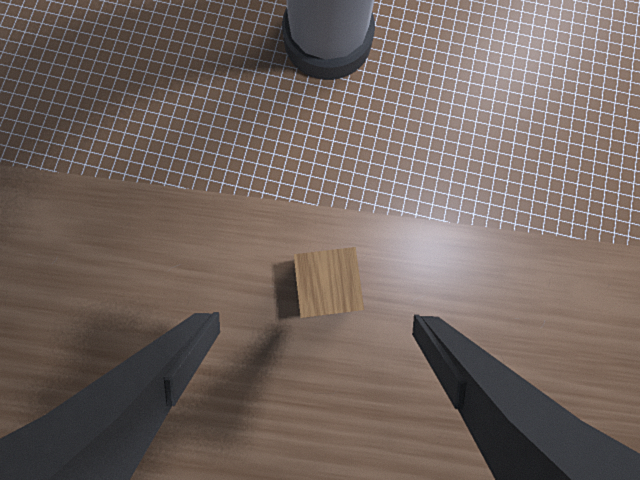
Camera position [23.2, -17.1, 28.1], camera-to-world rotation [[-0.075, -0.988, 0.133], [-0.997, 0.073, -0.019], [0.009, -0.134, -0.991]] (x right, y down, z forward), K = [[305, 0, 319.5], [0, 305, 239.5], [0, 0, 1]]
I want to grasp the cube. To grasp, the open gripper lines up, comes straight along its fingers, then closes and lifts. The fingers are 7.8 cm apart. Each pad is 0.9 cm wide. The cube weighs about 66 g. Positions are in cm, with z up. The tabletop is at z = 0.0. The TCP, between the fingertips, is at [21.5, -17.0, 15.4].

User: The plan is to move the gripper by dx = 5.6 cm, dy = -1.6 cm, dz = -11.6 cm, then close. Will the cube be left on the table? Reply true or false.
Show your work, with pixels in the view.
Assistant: Open fingertips: [283, 230] and [380, 231]
Their height above the table: 3.8 cm
Way in: clear.
Between the pads: nothing. They close 0.5 cm to the side of it.
Answer: true

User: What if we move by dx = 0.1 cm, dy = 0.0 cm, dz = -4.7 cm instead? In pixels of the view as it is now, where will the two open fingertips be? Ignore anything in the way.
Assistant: [246, 308] and [386, 309]

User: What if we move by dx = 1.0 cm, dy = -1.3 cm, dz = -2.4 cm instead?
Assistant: [260, 293] and [420, 295]
